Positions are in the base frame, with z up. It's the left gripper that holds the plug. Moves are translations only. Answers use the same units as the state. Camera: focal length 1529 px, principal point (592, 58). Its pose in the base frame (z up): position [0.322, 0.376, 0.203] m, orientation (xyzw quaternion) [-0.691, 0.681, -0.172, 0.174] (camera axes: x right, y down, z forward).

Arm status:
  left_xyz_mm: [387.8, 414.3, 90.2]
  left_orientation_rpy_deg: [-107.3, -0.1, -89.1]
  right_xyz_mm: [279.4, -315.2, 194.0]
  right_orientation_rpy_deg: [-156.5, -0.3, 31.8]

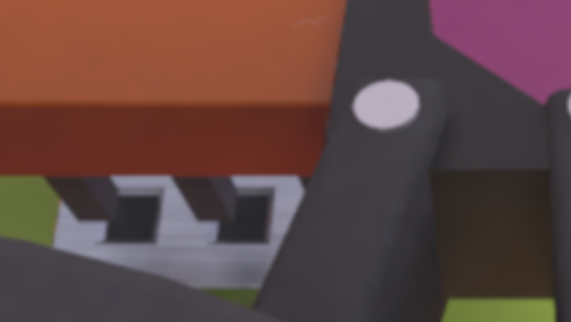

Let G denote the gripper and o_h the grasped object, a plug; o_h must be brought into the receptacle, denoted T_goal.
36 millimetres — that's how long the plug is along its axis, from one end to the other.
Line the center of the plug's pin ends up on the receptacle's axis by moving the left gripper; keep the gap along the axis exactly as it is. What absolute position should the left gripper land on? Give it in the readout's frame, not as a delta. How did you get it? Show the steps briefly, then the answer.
Now at [387.8, 414.3, 90.2]
Move by [2.9, -0.2, 0.0]
x: 387.8 + 2.9 = 390.7
y: 414.3 - 0.2 = 414.1
z: 90.2 + 0.0 = 90.2
Answer: [390.7, 414.1, 90.2]
